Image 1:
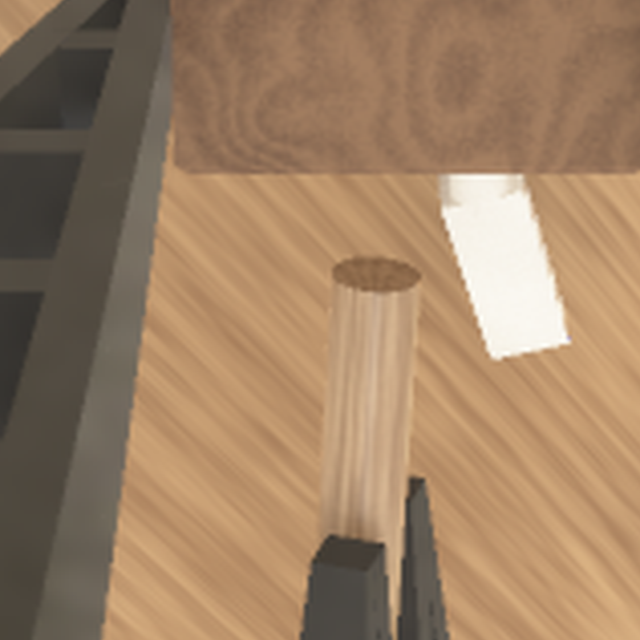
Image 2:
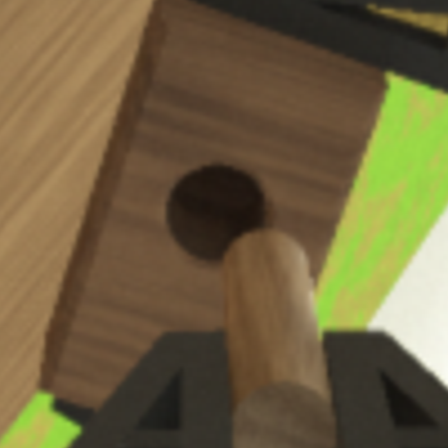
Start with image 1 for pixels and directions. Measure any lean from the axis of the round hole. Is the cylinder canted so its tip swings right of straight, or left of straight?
Right
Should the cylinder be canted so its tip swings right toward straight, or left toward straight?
Left
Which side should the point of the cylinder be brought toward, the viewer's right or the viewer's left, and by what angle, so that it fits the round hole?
The viewer's left, 3.0°
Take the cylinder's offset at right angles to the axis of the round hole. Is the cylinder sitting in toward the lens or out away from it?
in
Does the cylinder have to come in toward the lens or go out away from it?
out
